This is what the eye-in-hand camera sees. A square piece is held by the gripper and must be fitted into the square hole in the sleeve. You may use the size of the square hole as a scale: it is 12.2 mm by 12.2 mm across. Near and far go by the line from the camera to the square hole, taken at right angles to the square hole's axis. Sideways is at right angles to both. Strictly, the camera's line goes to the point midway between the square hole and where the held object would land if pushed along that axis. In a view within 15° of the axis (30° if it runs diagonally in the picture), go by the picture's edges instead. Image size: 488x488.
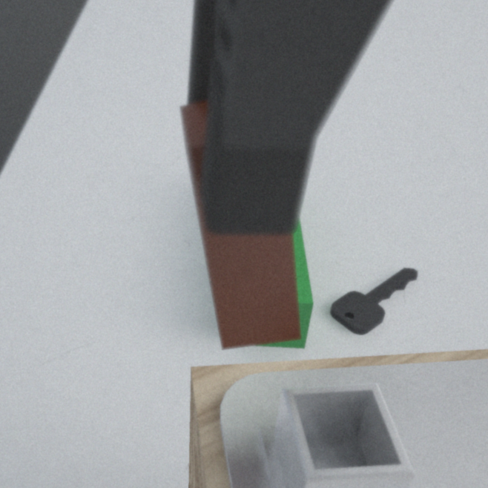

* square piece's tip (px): [254, 316]
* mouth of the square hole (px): [344, 427]
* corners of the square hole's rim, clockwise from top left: [293, 394], [372, 389], [401, 464], [314, 469]
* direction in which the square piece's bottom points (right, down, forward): [0.21, 0.81, 0.55]
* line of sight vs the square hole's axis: 35°
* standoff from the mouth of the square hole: 7.4 mm
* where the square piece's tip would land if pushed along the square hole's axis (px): [251, 346]
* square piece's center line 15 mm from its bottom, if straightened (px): [262, 247]

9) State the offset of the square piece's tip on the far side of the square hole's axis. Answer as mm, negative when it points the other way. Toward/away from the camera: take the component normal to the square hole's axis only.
10.5

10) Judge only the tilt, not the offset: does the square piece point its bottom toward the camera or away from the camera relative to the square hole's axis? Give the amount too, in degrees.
toward, 1°

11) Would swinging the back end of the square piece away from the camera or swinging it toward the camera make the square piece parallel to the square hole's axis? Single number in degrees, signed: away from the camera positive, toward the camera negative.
-1

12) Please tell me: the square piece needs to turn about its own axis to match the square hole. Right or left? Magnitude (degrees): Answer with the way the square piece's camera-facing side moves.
right, 2°

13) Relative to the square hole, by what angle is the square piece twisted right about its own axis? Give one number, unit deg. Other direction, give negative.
-2

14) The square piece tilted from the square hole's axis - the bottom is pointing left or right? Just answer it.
right

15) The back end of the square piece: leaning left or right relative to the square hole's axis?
left

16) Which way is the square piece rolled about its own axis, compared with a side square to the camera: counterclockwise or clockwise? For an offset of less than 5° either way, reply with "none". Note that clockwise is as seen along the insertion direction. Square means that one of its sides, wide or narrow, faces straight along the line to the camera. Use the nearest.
none
